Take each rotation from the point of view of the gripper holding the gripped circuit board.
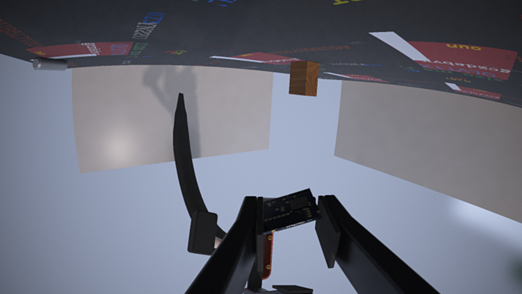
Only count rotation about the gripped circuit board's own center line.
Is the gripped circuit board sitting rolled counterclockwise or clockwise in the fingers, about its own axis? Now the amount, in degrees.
18° counterclockwise
